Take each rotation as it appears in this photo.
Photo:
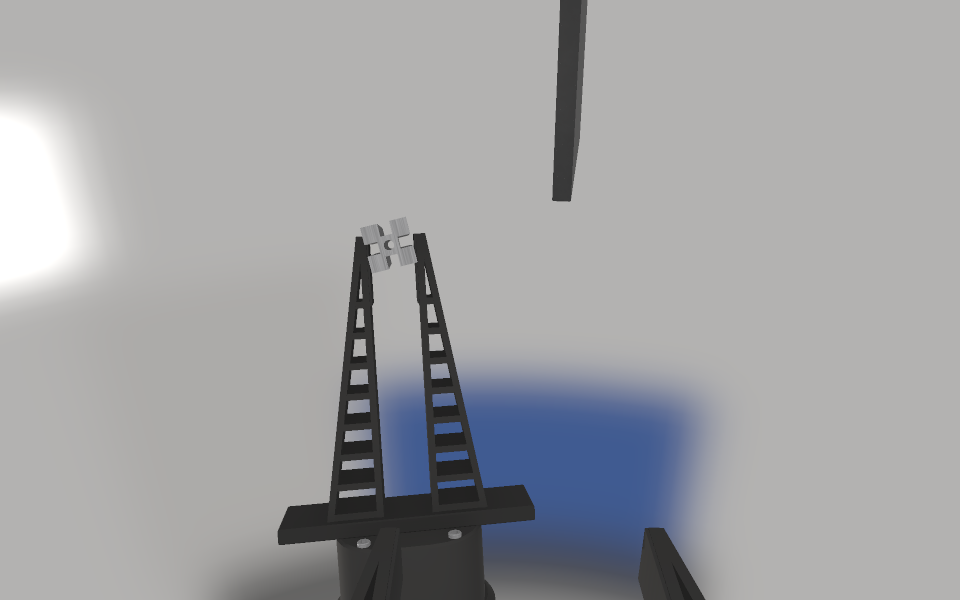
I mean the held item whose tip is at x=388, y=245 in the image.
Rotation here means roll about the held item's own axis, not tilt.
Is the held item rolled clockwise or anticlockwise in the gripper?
anticlockwise
